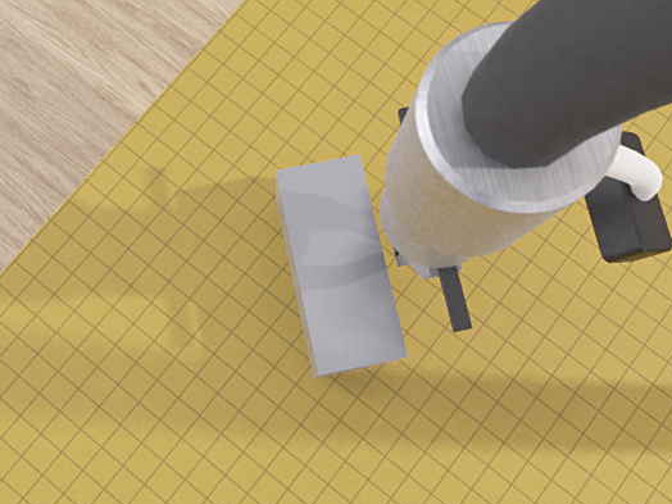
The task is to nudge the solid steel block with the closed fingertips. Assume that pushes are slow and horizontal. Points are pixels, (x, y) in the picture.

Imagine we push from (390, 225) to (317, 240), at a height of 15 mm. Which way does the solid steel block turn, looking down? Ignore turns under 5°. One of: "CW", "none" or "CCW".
CCW

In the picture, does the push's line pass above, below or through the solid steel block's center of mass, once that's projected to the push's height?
Above it

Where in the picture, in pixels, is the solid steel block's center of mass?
(335, 270)
